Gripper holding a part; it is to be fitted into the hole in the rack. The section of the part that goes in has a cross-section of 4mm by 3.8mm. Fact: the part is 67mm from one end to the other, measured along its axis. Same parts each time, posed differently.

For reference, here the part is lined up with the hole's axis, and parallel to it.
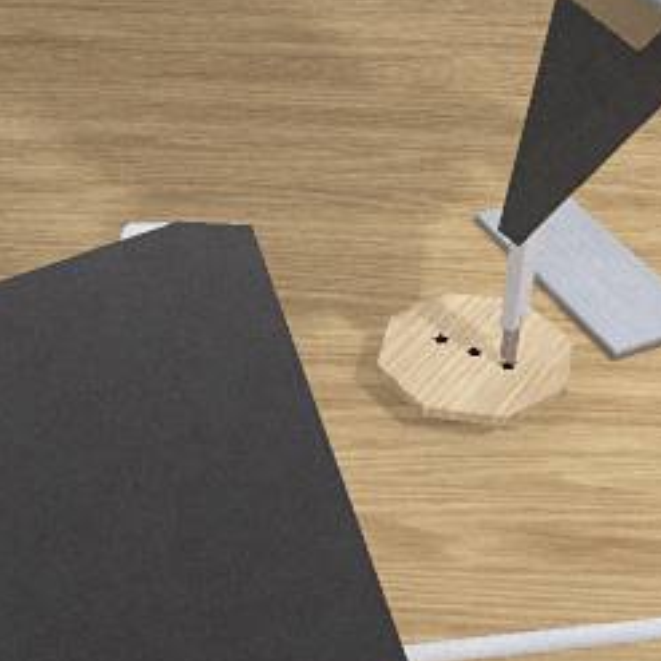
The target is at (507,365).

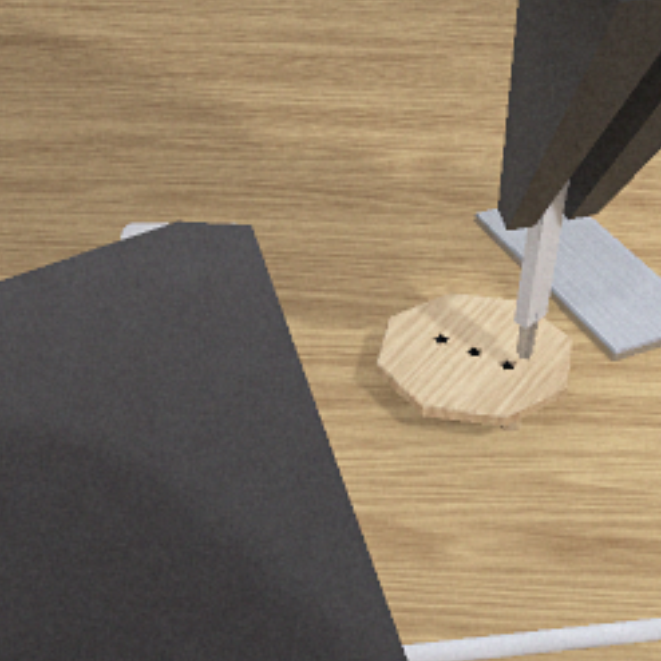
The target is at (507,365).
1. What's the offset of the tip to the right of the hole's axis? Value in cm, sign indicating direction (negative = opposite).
+0.36
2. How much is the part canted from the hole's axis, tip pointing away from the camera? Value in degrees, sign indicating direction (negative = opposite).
0
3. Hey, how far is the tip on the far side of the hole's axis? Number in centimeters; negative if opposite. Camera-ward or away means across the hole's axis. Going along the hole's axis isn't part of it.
-0.15
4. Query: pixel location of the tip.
(524,355)
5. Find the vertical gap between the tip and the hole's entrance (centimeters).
0.46 cm

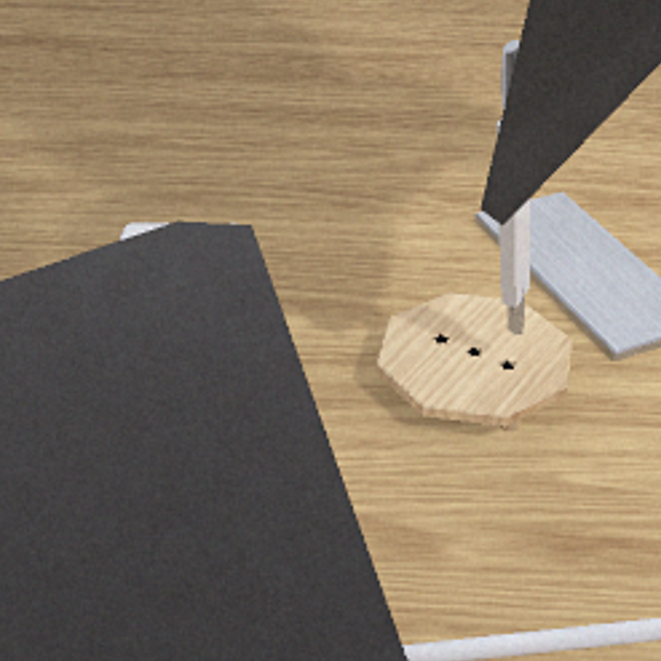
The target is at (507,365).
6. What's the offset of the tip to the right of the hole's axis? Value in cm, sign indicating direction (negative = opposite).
+0.10
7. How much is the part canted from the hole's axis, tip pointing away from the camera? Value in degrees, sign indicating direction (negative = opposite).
+7
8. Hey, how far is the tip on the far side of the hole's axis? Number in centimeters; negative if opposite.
-0.04
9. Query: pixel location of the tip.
(516,330)
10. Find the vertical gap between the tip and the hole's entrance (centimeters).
1.04 cm

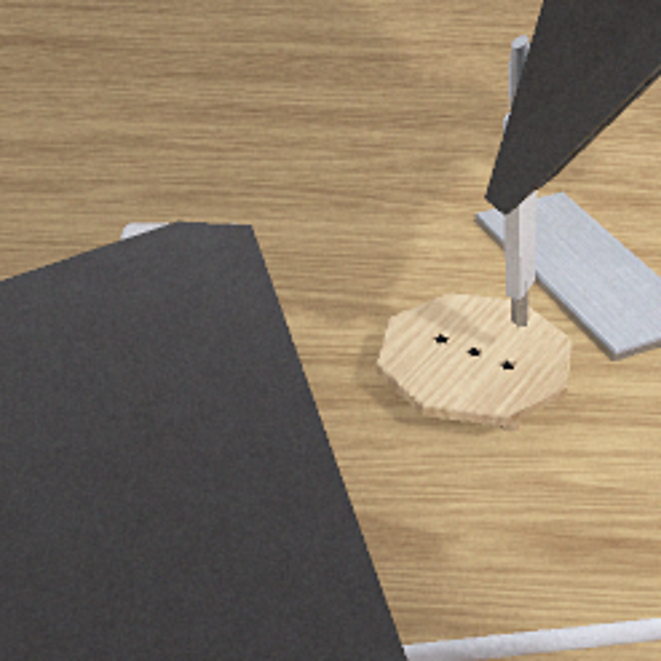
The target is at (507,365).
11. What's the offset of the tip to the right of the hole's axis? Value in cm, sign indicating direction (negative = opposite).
+0.16
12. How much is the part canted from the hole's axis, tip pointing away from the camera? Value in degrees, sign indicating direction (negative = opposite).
+8
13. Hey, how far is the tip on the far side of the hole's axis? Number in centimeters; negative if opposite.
+0.31
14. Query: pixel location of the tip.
(520,323)
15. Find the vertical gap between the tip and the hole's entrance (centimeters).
1.02 cm

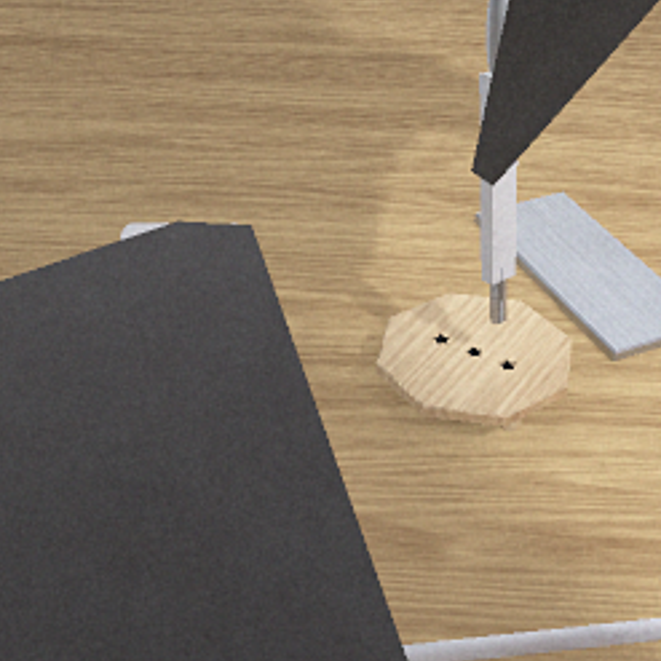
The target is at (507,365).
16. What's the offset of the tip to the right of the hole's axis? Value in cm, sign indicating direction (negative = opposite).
-0.35
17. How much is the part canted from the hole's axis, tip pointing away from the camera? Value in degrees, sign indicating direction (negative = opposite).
-10
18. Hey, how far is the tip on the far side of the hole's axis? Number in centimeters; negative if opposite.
+0.12
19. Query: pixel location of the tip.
(498,321)
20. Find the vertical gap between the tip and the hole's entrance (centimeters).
1.14 cm

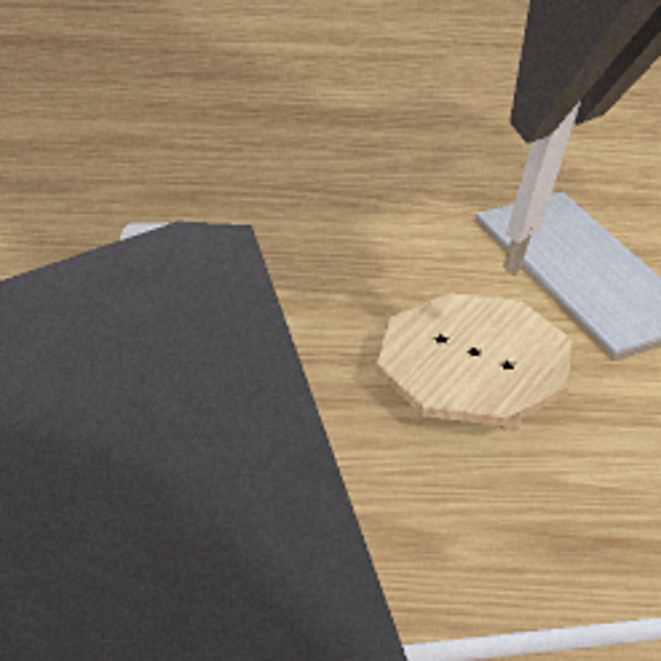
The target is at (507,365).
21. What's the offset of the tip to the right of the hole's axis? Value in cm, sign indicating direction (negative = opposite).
-0.21
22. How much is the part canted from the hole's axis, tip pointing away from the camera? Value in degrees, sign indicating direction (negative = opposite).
+7
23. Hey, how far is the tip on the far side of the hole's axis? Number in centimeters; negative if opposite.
+0.10
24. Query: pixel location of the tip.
(511,270)
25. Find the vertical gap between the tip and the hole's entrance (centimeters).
2.50 cm

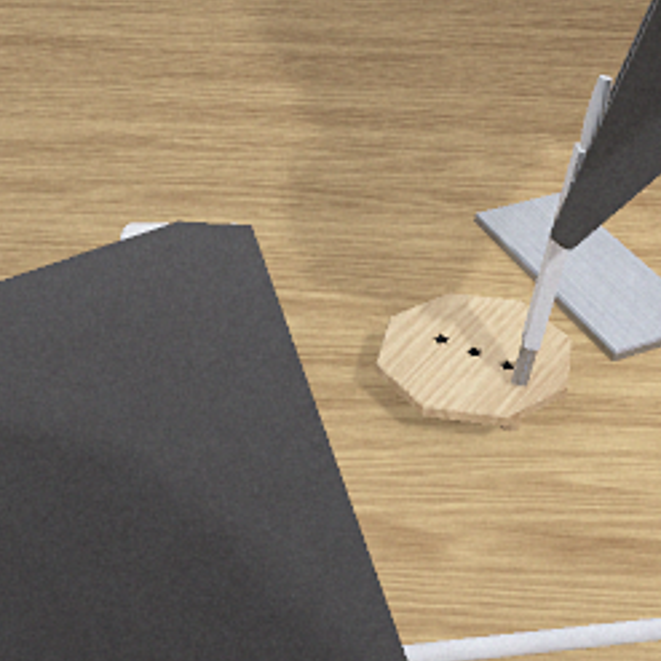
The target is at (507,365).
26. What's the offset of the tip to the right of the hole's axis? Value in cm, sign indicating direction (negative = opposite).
+0.33
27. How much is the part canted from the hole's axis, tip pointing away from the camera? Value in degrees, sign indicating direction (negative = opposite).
-14
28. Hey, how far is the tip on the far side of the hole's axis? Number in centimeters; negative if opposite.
-0.72
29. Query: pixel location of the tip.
(518,383)
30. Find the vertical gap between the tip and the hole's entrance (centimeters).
0.07 cm

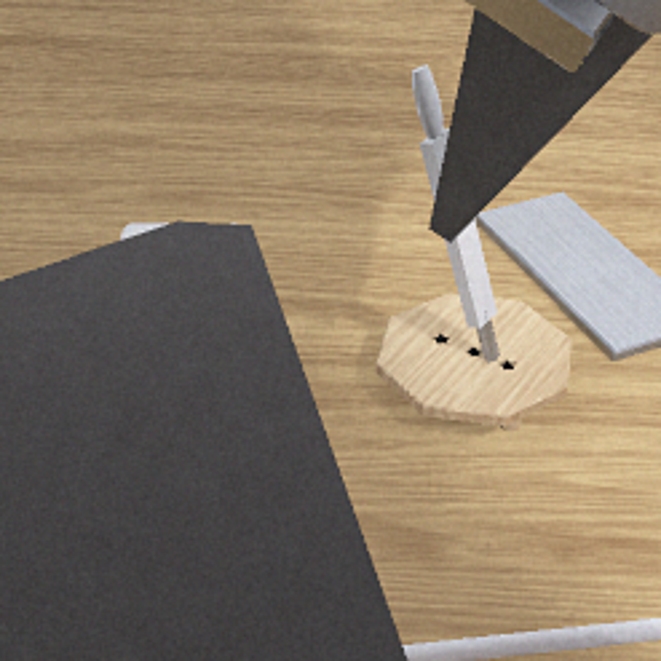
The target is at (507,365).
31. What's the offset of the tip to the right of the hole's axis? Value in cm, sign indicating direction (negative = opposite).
-0.38
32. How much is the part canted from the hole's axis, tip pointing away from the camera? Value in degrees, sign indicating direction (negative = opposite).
-8
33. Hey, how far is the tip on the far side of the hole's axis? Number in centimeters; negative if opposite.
+0.05
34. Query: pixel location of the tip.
(492,359)
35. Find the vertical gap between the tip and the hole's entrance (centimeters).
0.09 cm
